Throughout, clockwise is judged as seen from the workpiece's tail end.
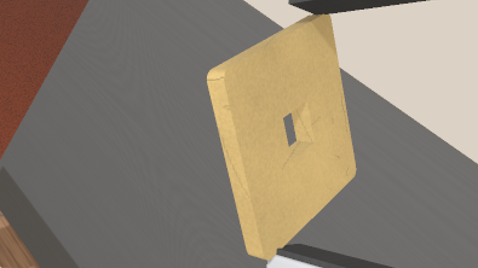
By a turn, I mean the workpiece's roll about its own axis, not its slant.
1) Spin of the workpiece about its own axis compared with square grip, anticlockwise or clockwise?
Anticlockwise

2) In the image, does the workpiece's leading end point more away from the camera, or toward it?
Away

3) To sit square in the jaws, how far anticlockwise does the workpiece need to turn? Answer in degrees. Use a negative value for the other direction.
-28
